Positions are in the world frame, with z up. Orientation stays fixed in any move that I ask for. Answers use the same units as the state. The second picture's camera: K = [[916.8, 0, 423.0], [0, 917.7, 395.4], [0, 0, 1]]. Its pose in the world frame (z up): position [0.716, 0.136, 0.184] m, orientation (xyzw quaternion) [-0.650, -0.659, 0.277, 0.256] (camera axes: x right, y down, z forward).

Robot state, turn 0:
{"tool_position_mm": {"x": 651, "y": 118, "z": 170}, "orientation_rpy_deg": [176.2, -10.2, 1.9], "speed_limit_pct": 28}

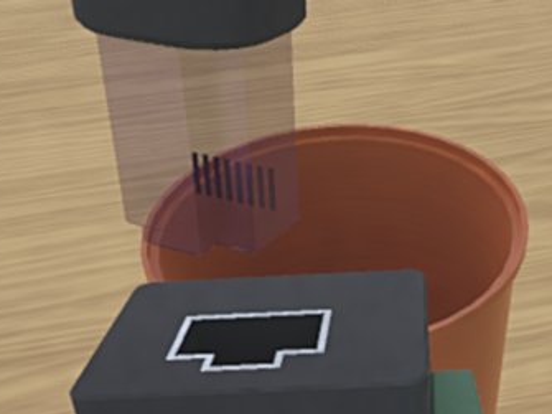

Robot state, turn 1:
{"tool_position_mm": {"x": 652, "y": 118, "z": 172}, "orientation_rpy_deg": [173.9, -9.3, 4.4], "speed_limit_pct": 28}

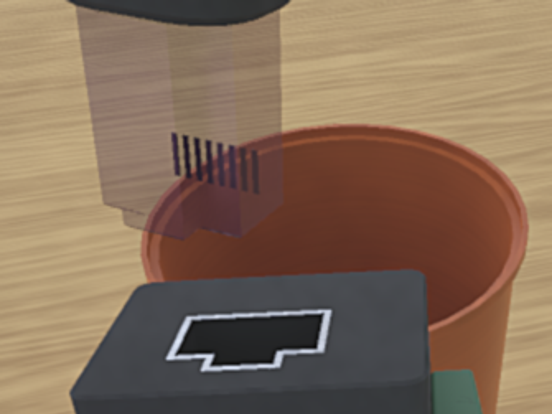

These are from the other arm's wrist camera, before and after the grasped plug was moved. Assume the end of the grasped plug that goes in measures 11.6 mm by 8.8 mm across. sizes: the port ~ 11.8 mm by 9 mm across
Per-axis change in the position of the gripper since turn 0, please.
{"x": 1, "y": 0, "z": 2}

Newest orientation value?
[173.9, -9.3, 4.4]
